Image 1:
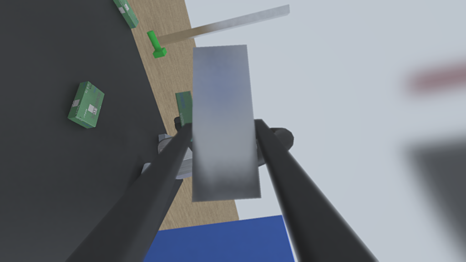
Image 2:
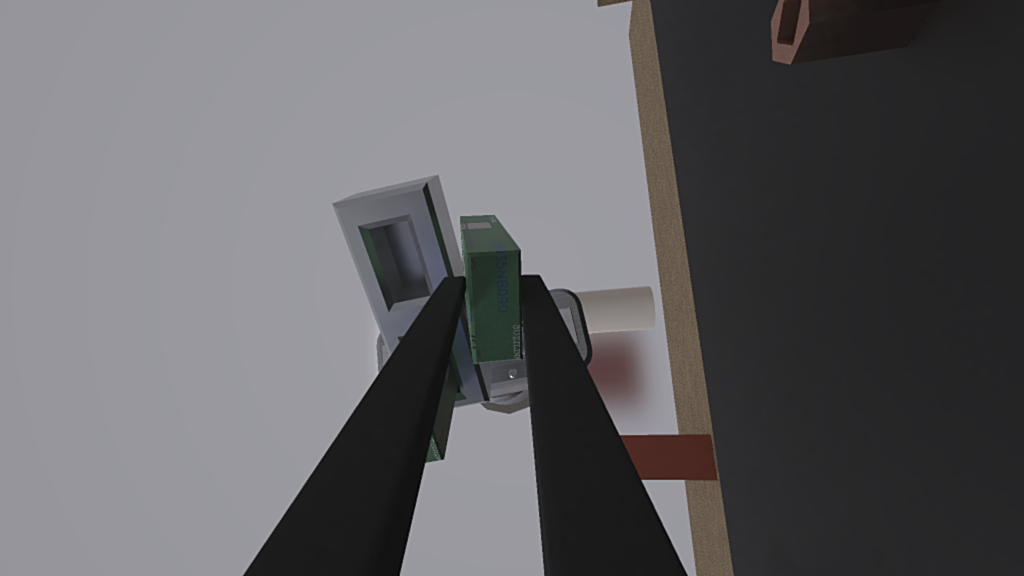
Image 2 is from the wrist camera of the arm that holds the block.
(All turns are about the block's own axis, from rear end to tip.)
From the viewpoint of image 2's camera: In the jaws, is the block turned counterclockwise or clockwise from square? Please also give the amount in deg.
0°

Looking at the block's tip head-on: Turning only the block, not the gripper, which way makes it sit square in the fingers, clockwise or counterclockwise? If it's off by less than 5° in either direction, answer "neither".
neither

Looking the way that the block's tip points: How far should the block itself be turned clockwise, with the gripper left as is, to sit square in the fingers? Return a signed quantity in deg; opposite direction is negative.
0

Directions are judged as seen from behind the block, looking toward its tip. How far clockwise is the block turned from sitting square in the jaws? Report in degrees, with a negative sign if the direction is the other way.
0
